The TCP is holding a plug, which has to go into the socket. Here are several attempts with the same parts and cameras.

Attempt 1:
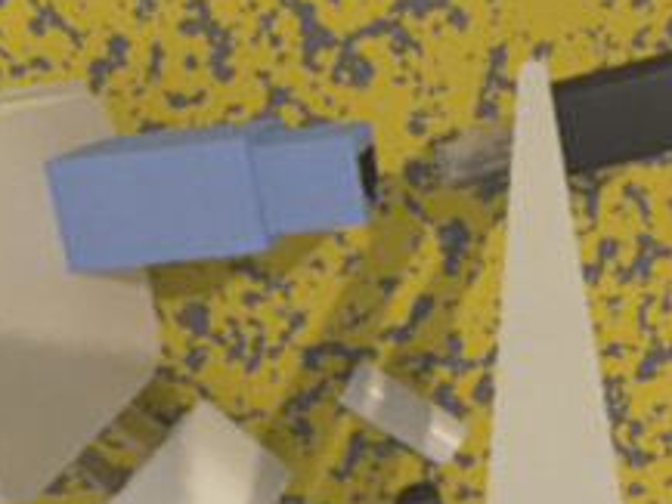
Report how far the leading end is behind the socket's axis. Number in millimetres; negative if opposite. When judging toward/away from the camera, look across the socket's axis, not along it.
5.5
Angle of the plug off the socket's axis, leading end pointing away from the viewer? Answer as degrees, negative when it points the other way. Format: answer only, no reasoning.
1
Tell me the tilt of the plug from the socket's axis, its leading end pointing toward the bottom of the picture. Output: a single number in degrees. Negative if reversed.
8
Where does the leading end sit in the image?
(442, 158)
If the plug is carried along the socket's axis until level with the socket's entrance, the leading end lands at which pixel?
(375, 166)
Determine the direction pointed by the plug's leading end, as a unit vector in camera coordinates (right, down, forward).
[-0.96, 0.25, 0.09]
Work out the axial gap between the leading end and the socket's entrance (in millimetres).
11.5

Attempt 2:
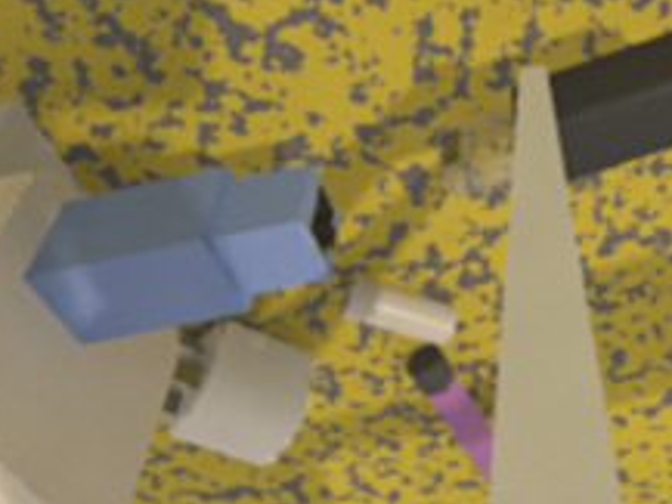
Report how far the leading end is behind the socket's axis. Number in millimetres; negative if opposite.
0.4
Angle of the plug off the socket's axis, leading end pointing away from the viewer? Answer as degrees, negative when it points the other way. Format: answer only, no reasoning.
4
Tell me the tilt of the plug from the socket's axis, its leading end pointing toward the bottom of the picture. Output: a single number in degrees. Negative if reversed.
6
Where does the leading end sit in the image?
(446, 165)
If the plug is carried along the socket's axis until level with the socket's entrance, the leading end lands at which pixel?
(318, 193)
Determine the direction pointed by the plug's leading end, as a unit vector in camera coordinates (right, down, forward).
[-0.93, 0.31, 0.20]
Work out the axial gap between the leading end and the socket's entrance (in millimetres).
23.5

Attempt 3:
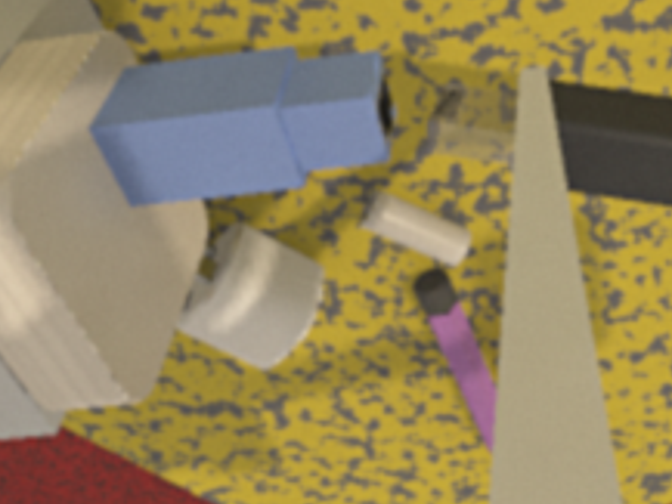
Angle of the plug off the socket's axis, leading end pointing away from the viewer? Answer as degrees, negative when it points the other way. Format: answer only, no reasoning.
3
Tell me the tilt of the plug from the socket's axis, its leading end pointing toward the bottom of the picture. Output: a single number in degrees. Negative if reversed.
-15
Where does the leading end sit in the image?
(435, 116)
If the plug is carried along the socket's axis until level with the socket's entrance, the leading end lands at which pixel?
(375, 123)
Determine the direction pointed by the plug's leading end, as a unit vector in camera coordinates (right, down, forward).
[-0.98, -0.15, 0.12]
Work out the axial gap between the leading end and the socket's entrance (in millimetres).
10.5

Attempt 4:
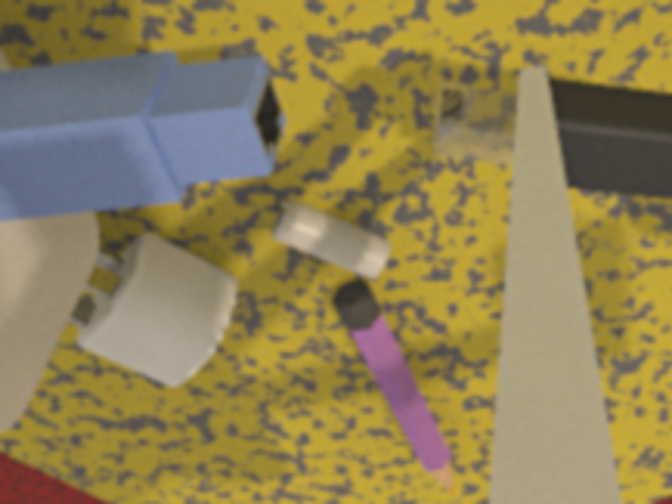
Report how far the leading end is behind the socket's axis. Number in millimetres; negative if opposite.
-2.1
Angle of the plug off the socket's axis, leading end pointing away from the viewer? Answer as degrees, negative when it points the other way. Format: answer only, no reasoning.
-10
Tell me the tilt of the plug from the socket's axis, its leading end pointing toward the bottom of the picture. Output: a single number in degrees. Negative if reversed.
-13
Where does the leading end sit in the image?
(436, 118)
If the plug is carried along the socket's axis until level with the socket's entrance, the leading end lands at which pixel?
(266, 138)
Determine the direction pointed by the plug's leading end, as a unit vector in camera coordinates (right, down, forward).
[-0.99, -0.11, -0.12]
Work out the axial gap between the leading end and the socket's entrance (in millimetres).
28.9

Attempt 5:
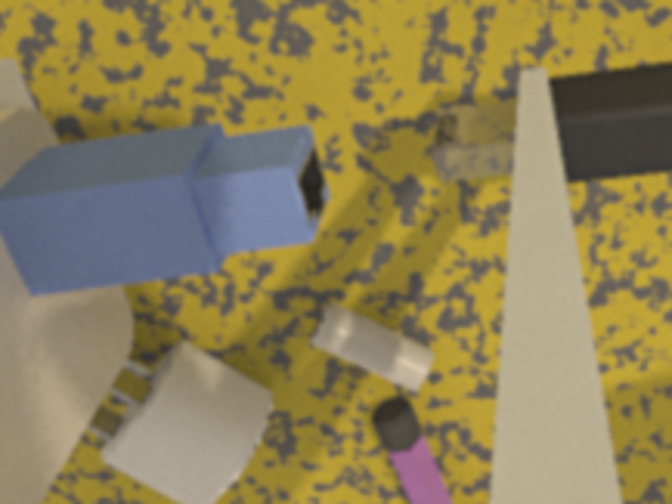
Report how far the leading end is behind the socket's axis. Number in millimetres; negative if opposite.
6.0
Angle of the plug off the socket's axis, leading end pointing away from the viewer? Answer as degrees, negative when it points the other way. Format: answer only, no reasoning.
3
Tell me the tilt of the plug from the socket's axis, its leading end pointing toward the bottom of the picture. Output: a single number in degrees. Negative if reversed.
-1
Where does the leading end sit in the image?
(438, 145)
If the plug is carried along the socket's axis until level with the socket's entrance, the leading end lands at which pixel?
(320, 161)
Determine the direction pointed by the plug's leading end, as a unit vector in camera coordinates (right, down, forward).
[-0.98, 0.12, 0.14]
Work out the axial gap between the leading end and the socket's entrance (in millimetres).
20.9

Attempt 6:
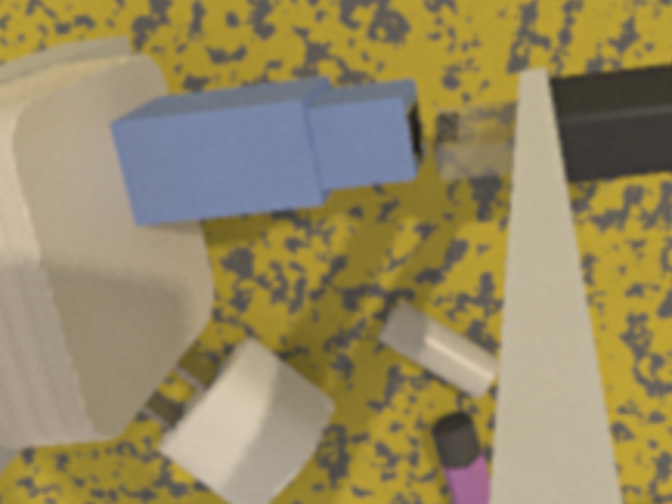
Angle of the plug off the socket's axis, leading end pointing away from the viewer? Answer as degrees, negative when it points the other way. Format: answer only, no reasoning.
-1
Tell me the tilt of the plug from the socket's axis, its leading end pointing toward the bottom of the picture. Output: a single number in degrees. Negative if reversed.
0
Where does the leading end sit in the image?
(438, 144)
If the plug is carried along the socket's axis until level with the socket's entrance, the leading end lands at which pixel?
(413, 147)
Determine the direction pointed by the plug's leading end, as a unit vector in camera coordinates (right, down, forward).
[-0.99, 0.12, 0.06]
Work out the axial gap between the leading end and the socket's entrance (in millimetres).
4.3

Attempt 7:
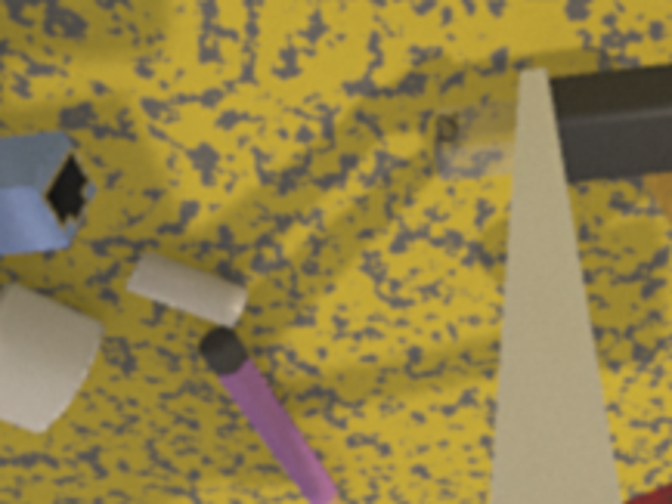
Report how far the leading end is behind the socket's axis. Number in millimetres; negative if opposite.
0.0
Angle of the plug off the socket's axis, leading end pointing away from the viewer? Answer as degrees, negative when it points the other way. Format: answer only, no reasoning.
0
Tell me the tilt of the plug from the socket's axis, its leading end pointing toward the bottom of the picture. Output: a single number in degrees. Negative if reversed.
0
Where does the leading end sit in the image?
(438, 144)
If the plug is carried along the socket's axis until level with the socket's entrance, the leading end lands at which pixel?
(67, 188)
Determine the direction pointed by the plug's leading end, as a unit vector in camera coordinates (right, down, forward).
[-0.99, 0.12, 0.08]
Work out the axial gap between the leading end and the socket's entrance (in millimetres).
66.2

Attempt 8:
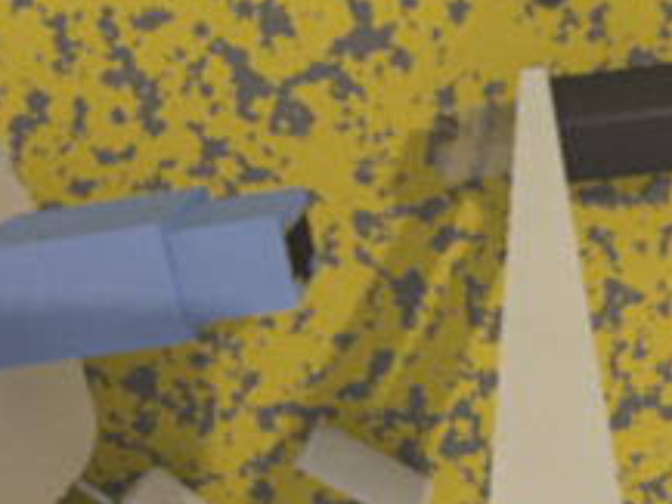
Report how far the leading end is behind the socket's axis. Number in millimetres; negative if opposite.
17.6
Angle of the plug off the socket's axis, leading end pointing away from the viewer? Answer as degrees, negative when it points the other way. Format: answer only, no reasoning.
0
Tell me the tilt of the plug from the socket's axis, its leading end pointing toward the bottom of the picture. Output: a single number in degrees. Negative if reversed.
-2
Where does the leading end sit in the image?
(438, 144)
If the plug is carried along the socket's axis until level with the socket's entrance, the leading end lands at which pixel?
(322, 162)
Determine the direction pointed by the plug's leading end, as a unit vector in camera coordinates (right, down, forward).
[-0.99, 0.12, 0.08]
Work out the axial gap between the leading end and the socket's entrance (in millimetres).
20.3
